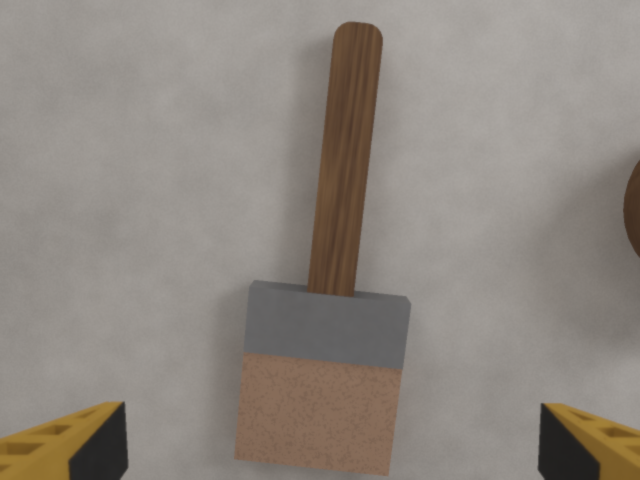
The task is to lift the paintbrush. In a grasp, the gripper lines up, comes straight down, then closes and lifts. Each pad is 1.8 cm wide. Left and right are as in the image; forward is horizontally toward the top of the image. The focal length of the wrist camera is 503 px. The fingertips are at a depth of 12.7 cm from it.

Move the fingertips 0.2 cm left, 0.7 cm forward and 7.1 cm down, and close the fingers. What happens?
It's held firmly, and lifts cleanly.

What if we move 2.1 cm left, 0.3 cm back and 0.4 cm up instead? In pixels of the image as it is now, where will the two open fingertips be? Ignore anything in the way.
(37, 453) and (456, 455)

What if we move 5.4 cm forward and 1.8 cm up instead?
(80, 232) and (589, 230)

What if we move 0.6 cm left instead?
(104, 434) and (515, 436)

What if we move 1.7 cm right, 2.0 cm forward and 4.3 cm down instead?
(227, 314) and (540, 314)

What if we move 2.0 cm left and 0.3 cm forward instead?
(49, 421) and (460, 423)

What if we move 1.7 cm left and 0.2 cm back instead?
(60, 443) and (469, 444)

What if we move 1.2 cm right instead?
(172, 435) and (585, 437)

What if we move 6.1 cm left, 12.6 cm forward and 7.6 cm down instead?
(30, 14) and (306, 11)
